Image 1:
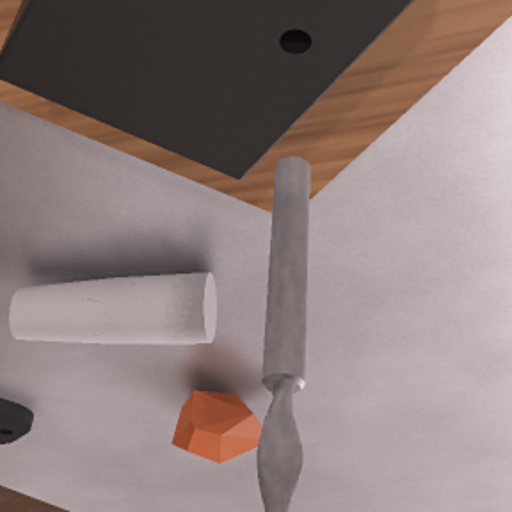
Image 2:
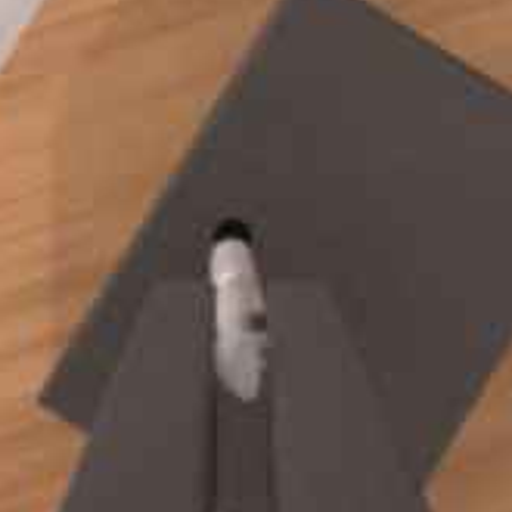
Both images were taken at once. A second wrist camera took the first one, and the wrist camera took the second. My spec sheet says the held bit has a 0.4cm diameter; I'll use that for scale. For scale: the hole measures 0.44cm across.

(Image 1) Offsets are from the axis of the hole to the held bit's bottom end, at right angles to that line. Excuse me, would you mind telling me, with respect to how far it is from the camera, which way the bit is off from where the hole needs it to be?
Too far from the camera
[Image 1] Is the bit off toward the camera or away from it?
away
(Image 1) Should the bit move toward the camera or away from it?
toward
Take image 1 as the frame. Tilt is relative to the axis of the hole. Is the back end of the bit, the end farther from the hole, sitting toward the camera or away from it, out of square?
Away from it
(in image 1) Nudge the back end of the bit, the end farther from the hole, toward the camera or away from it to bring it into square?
Toward the camera
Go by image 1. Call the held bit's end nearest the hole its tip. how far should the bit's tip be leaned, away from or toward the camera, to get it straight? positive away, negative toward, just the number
+2°
